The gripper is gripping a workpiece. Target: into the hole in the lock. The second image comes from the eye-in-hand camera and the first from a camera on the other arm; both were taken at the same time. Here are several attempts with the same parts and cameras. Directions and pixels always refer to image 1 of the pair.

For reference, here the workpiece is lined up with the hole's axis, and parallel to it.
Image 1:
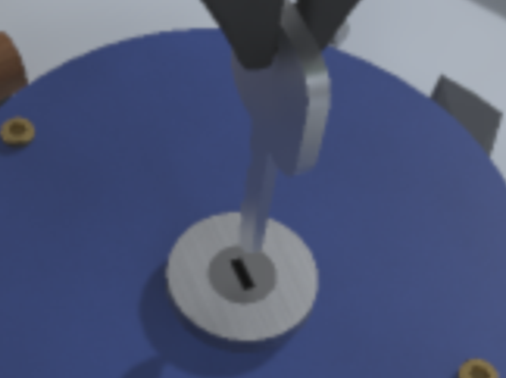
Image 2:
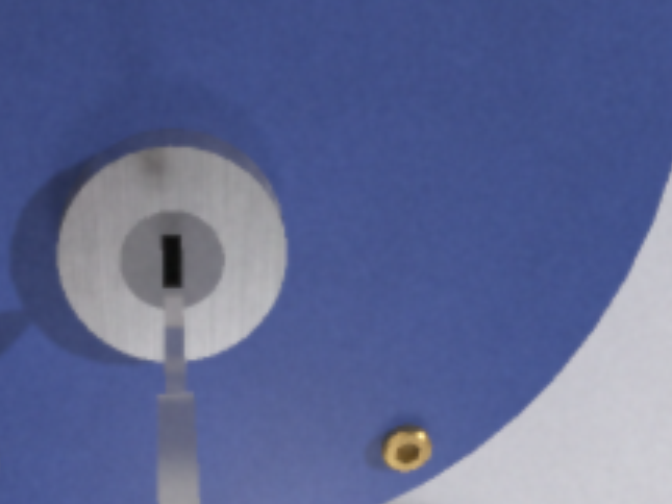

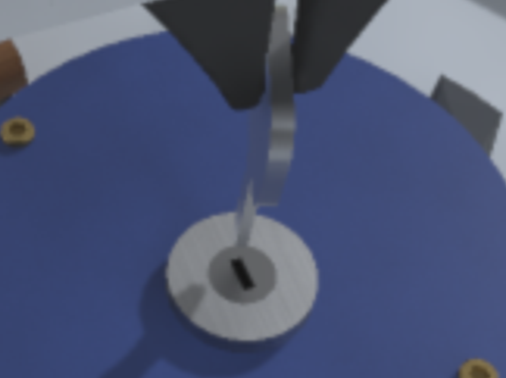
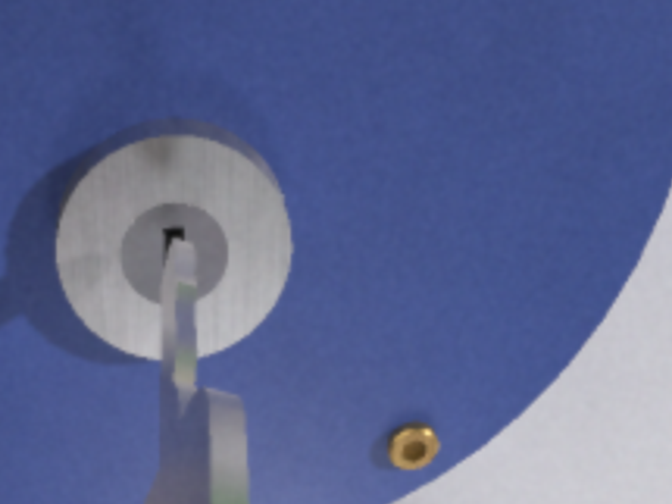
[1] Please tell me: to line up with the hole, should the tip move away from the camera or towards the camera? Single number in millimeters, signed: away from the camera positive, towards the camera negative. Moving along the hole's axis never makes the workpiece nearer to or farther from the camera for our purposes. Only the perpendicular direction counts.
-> -3.7

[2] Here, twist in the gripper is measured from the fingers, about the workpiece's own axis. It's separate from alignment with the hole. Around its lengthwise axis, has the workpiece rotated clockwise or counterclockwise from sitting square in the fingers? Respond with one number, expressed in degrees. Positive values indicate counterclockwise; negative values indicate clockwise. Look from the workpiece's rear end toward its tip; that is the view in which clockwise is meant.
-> -19

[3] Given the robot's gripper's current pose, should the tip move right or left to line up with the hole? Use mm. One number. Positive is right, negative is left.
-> 1.7

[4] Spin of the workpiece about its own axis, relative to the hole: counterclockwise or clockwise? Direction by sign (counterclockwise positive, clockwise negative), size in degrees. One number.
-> -19

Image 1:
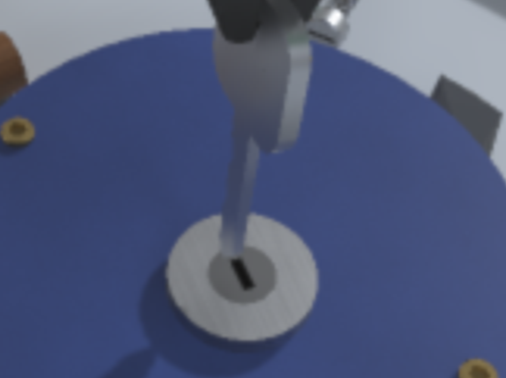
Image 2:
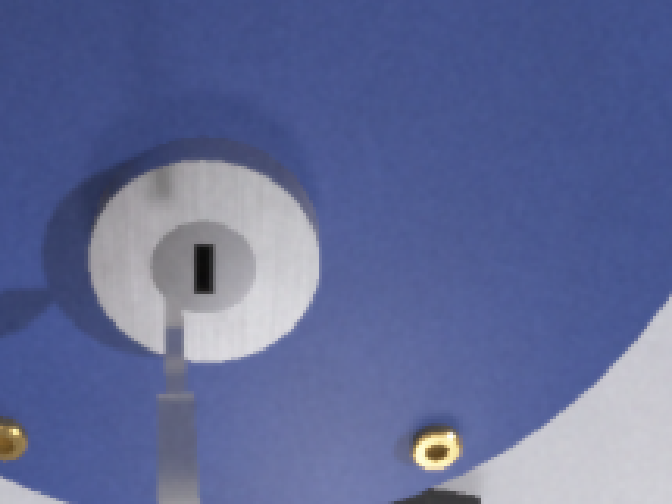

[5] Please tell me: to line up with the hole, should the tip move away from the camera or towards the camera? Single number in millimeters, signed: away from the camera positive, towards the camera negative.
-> 0.8

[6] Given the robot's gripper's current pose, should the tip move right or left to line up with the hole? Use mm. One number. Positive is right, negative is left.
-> 3.2

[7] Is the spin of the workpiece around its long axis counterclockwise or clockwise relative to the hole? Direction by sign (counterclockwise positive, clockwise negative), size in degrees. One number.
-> 0
